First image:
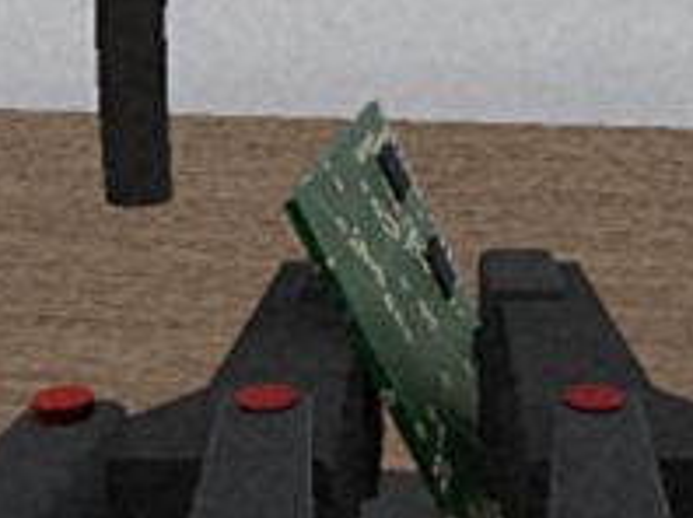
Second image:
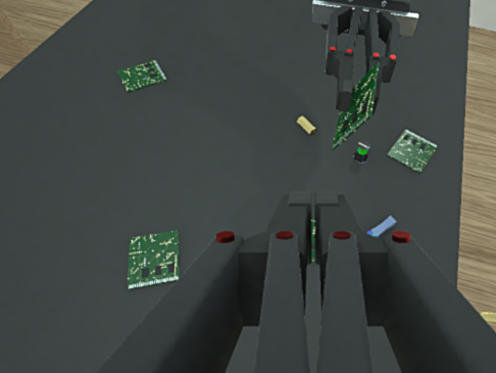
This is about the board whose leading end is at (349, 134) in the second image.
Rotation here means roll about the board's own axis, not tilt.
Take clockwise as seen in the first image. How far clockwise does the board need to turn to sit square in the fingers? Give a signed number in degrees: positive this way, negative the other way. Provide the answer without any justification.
+25

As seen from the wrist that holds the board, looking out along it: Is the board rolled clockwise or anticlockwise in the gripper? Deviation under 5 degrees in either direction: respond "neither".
Anticlockwise

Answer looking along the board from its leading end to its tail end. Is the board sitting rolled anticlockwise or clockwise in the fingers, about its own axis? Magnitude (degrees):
25 degrees clockwise
